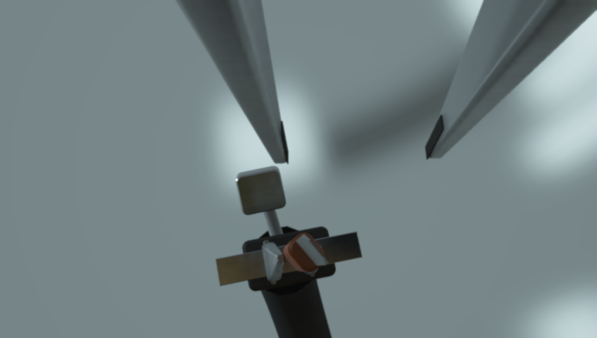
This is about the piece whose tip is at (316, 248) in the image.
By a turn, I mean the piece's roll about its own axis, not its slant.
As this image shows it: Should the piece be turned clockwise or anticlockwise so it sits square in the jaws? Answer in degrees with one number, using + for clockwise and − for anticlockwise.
30
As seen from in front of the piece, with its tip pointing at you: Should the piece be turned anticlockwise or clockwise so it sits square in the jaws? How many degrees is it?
30° clockwise
